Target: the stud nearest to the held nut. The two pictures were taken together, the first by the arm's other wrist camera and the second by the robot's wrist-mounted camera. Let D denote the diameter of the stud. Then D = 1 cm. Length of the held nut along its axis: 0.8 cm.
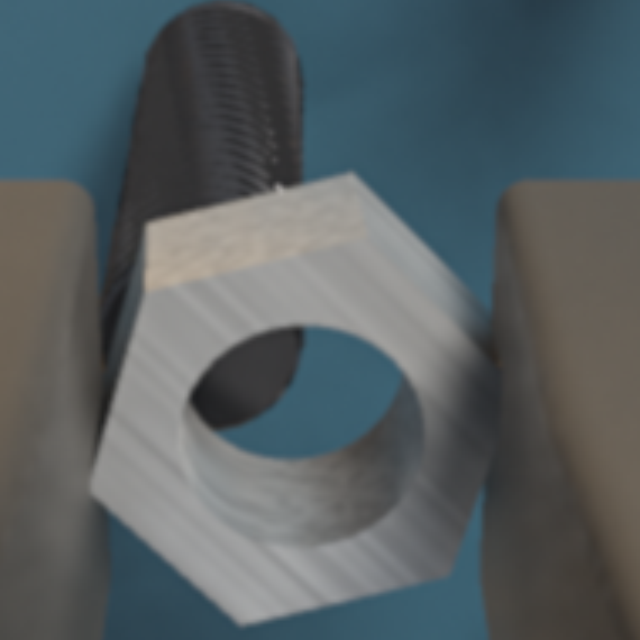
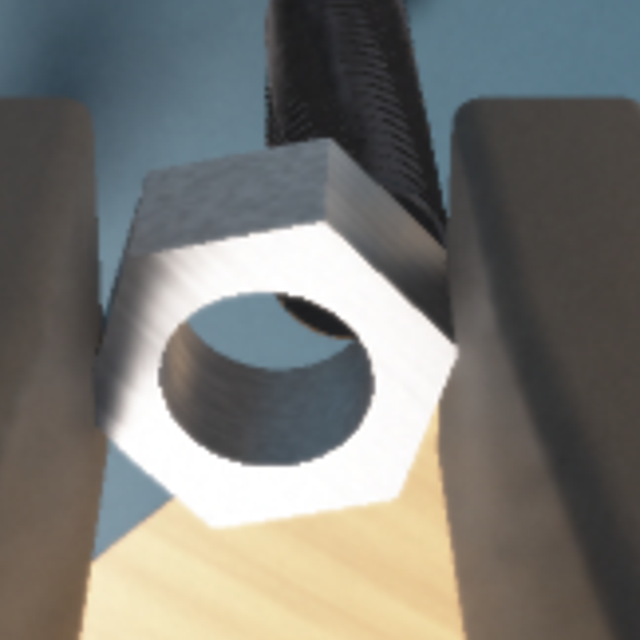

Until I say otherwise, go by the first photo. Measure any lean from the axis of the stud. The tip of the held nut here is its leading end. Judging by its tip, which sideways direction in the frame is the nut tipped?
Left
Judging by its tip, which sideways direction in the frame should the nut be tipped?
Right
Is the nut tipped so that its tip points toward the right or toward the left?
Its tip points toward the left.
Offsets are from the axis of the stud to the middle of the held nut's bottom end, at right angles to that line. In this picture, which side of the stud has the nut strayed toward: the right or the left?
It has strayed toward the right.
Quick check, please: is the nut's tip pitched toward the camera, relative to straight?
No
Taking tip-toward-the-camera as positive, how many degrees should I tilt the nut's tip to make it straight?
4.1 degrees
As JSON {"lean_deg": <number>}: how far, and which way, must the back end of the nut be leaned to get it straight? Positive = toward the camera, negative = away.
{"lean_deg": -4.1}
